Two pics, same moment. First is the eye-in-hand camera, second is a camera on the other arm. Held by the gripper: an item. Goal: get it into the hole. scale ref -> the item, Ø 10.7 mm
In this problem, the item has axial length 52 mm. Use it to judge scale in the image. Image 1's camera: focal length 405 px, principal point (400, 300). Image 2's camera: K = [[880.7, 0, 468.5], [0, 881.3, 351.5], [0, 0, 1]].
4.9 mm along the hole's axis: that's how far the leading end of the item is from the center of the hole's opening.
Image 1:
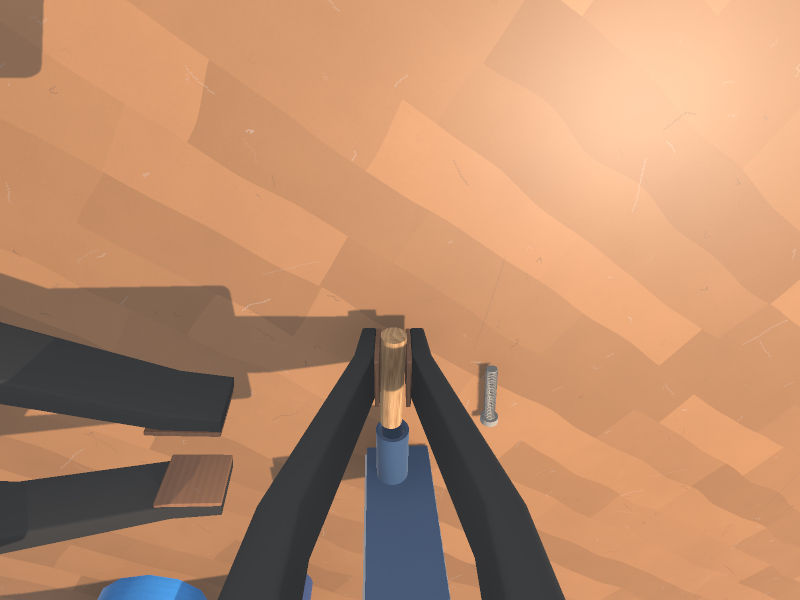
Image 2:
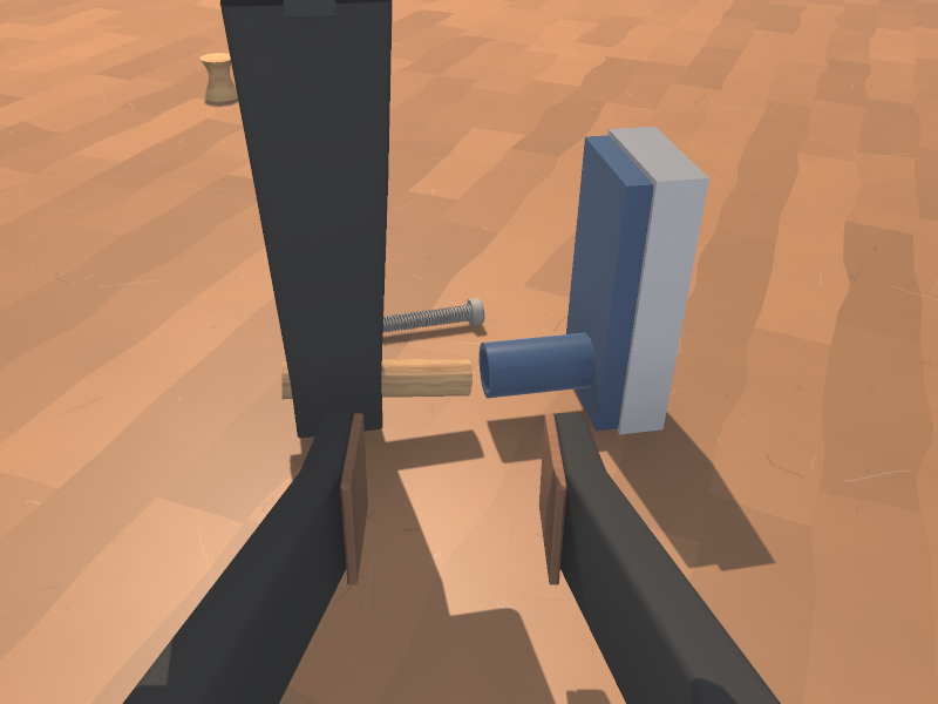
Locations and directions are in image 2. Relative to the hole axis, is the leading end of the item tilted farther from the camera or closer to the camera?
farther
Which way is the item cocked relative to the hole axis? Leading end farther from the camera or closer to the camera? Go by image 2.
farther
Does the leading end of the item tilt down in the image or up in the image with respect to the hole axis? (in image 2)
down
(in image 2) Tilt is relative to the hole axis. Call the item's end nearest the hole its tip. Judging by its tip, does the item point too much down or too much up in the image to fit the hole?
down
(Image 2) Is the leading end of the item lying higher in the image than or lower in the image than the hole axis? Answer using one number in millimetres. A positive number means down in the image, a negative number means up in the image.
1
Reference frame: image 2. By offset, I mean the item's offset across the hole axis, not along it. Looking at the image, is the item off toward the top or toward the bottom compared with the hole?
It's off toward the bottom of the image.
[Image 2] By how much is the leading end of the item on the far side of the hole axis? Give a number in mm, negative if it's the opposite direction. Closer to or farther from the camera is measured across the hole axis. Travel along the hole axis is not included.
0
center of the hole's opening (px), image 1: (392, 429)
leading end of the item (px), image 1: (390, 419)
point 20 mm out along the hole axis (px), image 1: (392, 397)
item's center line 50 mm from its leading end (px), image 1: (393, 340)
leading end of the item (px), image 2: (468, 377)
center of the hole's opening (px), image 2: (484, 370)
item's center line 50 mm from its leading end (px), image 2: (291, 379)
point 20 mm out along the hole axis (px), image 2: (416, 377)
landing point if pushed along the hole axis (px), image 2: (485, 375)
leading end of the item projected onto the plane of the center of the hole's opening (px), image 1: (390, 427)
